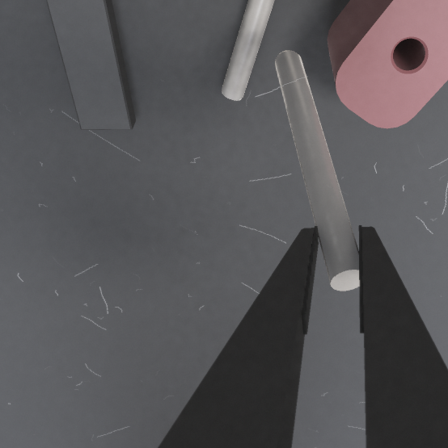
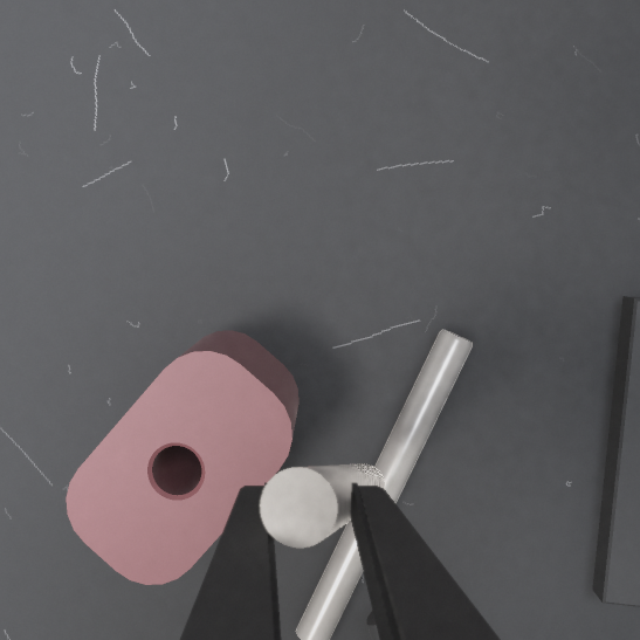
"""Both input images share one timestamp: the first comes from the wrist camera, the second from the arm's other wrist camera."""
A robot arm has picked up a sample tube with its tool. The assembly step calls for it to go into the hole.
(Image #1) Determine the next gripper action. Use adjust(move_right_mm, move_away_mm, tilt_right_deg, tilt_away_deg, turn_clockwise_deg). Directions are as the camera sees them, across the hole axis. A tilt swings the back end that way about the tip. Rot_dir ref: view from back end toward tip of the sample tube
adjust(39.4, 10.0, -4, -16, 0)
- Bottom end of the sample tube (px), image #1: (287, 60)
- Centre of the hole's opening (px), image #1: (409, 55)
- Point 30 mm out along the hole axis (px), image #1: (427, 93)
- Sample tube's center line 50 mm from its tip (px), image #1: (317, 169)
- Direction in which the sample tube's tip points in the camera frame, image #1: [-0.24, -0.78, 0.58]
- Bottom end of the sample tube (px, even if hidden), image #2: (364, 484)
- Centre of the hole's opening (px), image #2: (176, 471)
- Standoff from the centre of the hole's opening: 1 mm
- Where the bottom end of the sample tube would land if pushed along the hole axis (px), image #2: (363, 483)
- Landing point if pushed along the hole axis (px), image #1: (287, 59)

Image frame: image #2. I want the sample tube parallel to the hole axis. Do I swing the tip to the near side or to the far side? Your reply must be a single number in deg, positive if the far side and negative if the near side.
-12
